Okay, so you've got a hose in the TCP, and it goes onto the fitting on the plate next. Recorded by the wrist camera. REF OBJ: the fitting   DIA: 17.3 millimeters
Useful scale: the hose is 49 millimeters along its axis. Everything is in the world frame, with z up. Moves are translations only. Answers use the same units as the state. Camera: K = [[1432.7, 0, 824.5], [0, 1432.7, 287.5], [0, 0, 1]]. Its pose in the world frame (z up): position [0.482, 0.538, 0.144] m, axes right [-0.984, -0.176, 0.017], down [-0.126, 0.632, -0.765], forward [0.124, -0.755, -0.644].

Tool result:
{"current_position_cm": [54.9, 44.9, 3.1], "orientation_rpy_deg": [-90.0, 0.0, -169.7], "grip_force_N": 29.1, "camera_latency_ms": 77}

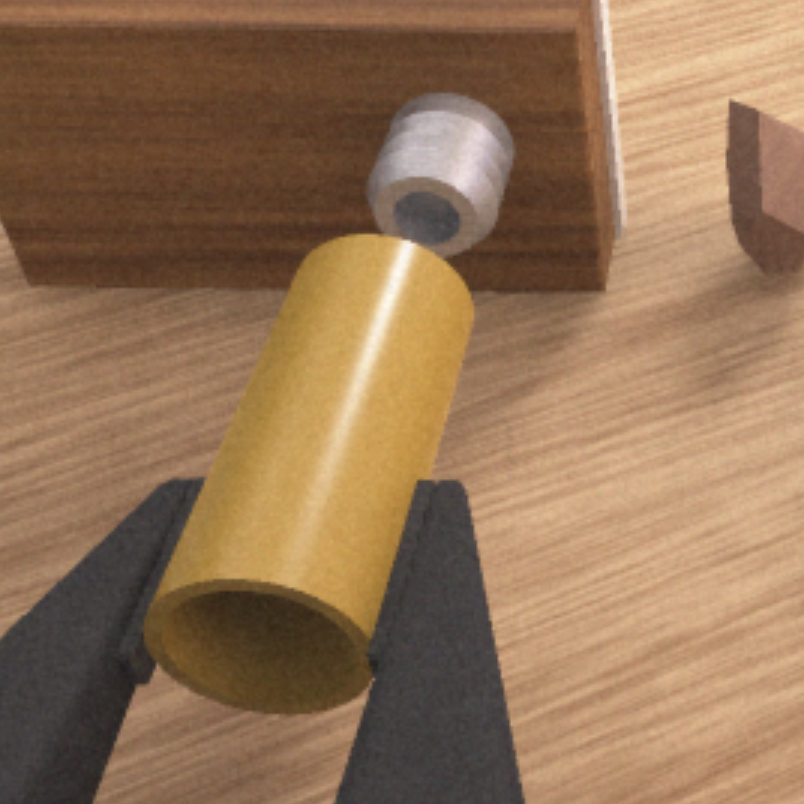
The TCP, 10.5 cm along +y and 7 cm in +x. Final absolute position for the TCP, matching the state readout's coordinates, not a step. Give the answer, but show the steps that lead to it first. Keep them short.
Now at [54.9, 44.9, 3.1]
Move by [7.0, 10.5, 0.0]
x: 54.9 + 7.0 = 61.9
y: 44.9 + 10.5 = 55.4
z: 3.1 + 0.0 = 3.1
Final answer: [61.9, 55.4, 3.1]
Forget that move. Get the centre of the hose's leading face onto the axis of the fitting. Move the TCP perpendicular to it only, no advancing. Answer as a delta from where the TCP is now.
[0.0, 0.0, -0.3]
